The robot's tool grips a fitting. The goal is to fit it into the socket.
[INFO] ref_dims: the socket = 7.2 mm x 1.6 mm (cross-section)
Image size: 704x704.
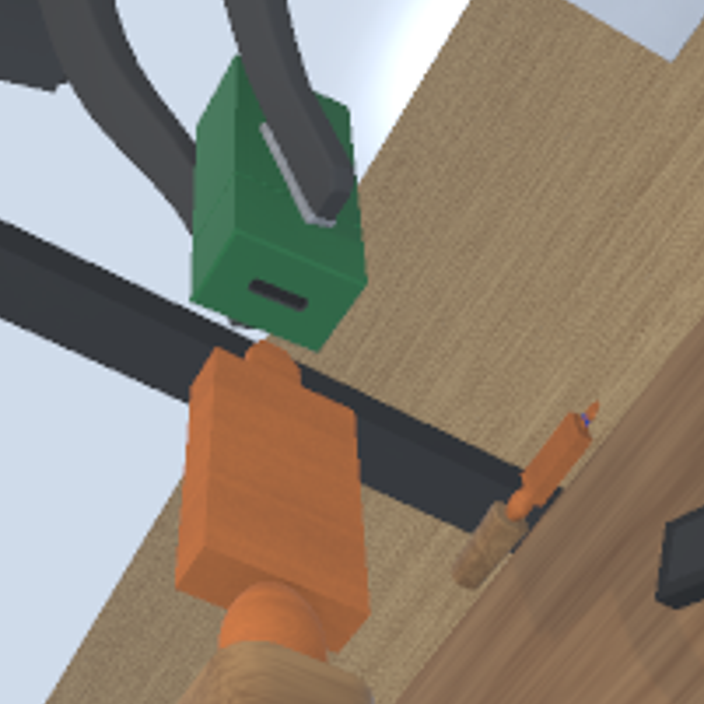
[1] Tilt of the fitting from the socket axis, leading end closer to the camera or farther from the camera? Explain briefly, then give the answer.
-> If it were straight, the fitting would be seen about 40° from end-on
It's seen about 33° from end-on
Its tail end leans 40 - 33 = 7° closer to the camera, so its leading end points farther from the camera
Answer: Farther

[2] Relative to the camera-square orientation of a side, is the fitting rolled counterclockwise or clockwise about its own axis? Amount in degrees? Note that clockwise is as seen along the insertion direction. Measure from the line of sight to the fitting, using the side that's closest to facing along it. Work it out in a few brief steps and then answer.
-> Across its leading end, its midline runs from (260, 340) to (285, 352)
Square to the camera, that would run from (259, 346) to (287, 346)
So it's rolled about 29° clockwise
Answer: Clockwise, 29°

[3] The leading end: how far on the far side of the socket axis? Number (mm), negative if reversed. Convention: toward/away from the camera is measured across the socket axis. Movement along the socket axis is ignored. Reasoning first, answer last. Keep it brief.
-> Leading end at (273, 346), socket at (278, 295)
Gap along the axis ≈ 7.7 mm
Pushed straight in, it lands at (272, 305)
Its miss has a component of 9.9 px farther from the camera
Scale that way ≈ 6.5 px/mm
Offset = 9.9 / 6.5 = 1.5 mm
Answer: 1.5

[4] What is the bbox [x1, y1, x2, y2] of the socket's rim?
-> [250, 280, 306, 309]

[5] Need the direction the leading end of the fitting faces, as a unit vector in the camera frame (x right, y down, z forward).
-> [0.00, -0.62, 0.78]

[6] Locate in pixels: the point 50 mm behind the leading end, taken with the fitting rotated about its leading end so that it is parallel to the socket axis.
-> (282, 696)
